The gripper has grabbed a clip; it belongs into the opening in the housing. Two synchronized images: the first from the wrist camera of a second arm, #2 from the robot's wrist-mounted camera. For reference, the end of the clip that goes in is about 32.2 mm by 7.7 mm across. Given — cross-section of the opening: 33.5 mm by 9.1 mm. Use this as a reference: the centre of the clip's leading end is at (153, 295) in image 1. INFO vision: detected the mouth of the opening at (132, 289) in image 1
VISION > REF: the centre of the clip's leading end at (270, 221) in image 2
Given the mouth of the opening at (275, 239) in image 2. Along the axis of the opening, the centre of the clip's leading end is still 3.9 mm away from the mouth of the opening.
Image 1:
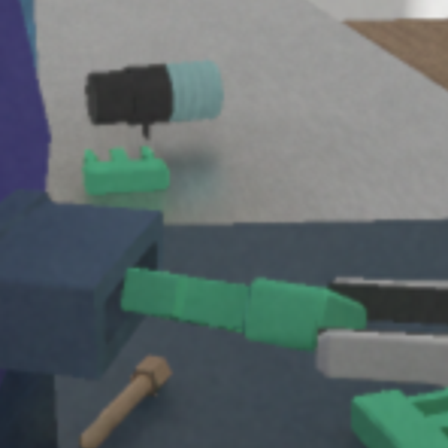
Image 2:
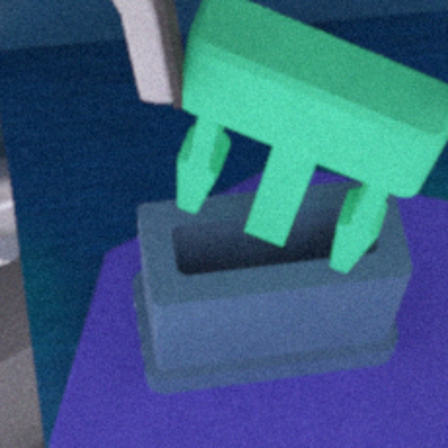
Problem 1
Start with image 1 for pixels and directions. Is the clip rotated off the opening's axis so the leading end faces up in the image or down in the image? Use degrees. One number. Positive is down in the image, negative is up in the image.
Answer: -3
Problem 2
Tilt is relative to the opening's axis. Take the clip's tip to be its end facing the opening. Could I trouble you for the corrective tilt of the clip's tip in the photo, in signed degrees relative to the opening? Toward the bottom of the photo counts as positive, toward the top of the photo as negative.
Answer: +3°
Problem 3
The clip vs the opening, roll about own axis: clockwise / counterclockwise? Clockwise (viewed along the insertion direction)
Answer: Clockwise
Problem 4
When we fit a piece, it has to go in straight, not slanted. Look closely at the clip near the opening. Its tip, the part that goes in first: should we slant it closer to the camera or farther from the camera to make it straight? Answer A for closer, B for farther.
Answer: A
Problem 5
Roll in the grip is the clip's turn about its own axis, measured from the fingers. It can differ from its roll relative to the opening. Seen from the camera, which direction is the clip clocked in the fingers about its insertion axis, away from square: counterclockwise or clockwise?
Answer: clockwise
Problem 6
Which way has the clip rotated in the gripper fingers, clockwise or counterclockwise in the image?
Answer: Clockwise
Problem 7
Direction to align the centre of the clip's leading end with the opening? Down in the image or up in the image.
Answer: Up
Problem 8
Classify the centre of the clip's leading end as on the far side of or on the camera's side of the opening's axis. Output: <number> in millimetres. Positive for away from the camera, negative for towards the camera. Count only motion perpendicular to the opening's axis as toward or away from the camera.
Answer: 1
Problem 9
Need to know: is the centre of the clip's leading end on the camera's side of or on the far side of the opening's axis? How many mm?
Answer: 1 mm to the far side
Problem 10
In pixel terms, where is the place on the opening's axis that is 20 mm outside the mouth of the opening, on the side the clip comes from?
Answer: (232, 299)
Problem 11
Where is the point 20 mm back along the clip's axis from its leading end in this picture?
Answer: (249, 311)
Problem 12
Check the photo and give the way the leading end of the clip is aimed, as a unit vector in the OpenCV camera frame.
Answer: [-0.93, -0.13, 0.34]
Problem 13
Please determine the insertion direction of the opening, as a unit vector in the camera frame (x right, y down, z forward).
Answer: [-0.97, -0.08, 0.22]
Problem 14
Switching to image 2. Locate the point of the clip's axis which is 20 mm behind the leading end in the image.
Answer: (297, 147)
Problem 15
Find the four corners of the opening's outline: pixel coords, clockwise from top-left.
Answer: (169, 226), (369, 204), (380, 252), (178, 276)
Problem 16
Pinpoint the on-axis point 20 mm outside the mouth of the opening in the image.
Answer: (285, 171)
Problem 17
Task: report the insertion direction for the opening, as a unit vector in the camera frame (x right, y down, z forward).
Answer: [-0.10, 0.29, 0.95]
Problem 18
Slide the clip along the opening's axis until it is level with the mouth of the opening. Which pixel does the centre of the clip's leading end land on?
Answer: (268, 233)
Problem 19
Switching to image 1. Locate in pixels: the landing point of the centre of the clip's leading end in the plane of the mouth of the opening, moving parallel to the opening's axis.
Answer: (134, 293)
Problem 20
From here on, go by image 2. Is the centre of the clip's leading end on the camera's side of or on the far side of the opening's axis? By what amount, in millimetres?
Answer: 1 mm to the far side
